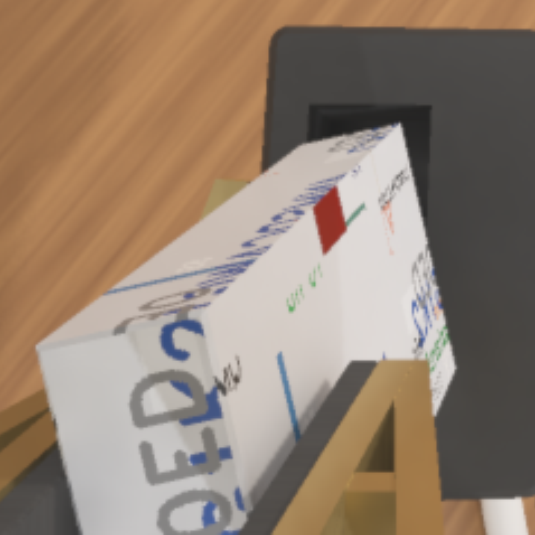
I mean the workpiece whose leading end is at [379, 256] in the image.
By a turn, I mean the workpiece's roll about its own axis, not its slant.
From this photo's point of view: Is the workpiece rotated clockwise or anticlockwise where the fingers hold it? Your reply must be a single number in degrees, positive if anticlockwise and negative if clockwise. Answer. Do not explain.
13.3
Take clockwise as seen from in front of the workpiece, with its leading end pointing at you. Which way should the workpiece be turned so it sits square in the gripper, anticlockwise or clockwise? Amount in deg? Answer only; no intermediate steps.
13.3° anticlockwise
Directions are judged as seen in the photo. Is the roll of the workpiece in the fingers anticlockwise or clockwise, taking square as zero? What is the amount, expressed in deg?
13.3° anticlockwise
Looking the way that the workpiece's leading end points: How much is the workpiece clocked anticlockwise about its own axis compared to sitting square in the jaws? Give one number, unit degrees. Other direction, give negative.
13.3
